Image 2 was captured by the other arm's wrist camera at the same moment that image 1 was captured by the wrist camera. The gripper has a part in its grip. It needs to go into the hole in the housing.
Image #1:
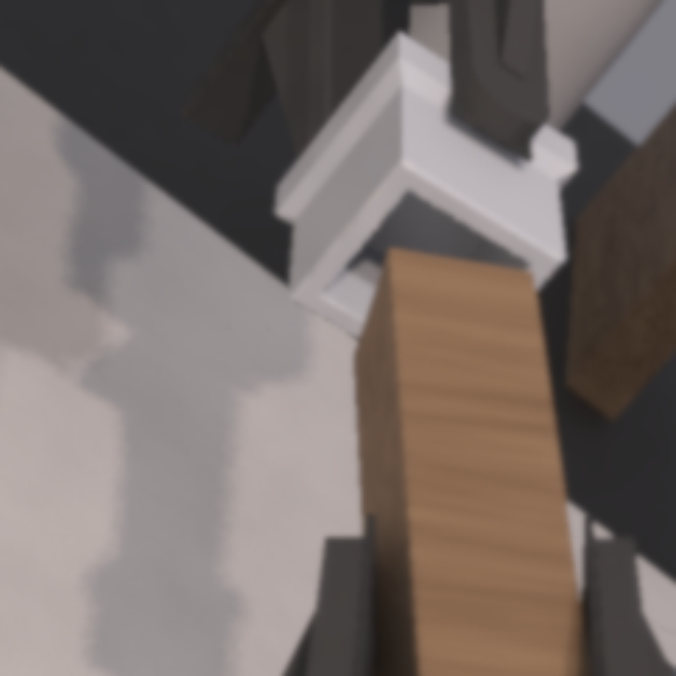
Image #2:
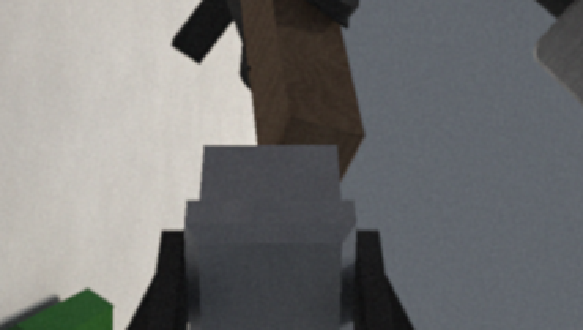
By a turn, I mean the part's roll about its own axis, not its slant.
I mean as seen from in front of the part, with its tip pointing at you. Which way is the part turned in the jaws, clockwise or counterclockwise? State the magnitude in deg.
Counterclockwise, 16°
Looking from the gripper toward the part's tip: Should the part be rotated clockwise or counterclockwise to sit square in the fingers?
Counterclockwise
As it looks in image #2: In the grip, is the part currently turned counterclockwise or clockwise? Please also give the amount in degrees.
Counterclockwise, 16°
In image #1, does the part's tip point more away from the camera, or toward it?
Away
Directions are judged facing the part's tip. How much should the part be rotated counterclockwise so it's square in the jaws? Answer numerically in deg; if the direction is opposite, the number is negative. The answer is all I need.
-16
